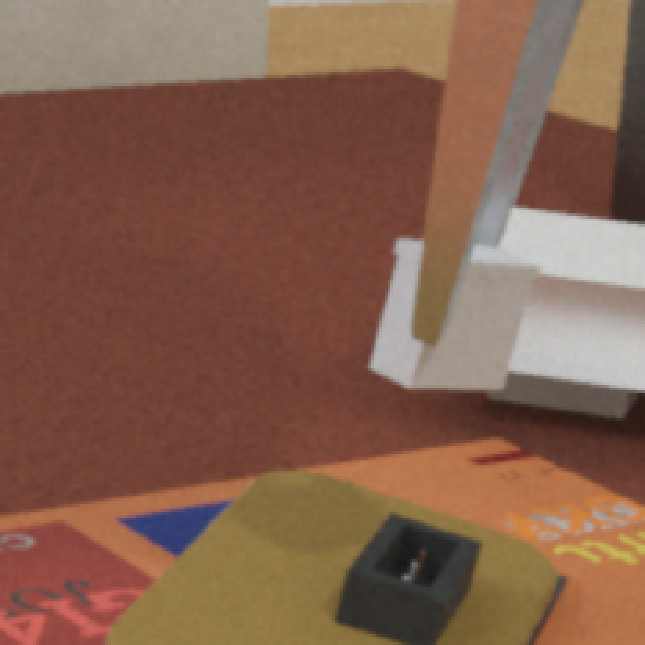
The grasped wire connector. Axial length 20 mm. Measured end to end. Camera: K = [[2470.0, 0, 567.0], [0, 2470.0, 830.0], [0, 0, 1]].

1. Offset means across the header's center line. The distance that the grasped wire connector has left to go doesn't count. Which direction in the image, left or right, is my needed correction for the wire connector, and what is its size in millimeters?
Right, 3.8 mm
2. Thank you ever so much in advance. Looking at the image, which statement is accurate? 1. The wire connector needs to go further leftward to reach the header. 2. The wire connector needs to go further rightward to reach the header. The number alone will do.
2
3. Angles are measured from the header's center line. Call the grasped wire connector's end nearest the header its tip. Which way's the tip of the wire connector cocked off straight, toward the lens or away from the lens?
Toward
